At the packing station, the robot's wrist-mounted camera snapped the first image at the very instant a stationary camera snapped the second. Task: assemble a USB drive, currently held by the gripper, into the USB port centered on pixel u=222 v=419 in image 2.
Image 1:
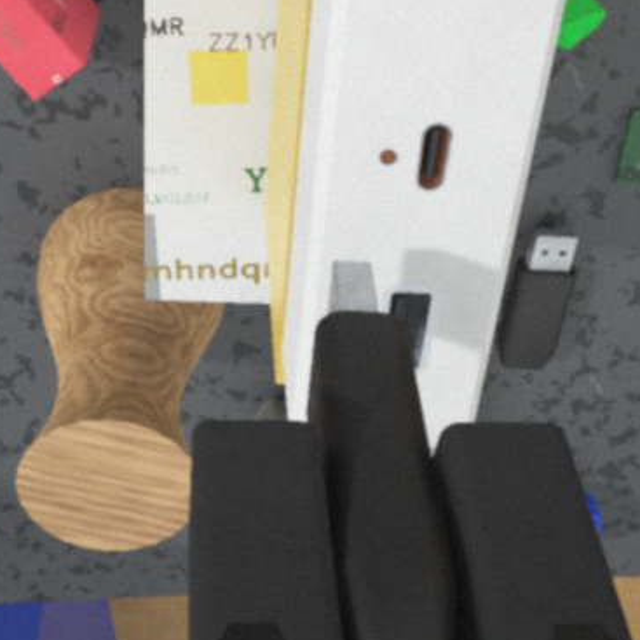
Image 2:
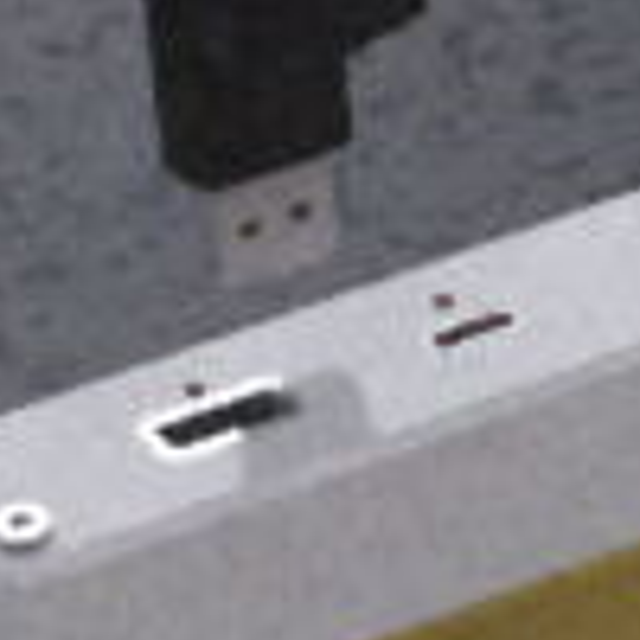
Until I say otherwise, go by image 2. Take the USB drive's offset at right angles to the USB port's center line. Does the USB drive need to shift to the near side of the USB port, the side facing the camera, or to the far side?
near
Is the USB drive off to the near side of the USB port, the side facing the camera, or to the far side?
far
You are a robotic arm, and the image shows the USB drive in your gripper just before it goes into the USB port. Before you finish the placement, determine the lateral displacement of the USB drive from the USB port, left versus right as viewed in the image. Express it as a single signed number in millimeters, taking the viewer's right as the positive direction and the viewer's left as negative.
+5.7 mm
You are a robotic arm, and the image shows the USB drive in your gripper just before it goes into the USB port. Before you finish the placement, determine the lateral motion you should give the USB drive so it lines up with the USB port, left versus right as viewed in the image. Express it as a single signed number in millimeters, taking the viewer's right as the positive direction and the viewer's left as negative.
-5.7 mm
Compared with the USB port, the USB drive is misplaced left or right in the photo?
Right
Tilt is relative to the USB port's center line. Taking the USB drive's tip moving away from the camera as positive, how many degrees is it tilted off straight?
-2°
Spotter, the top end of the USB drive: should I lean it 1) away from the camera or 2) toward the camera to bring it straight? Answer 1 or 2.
2
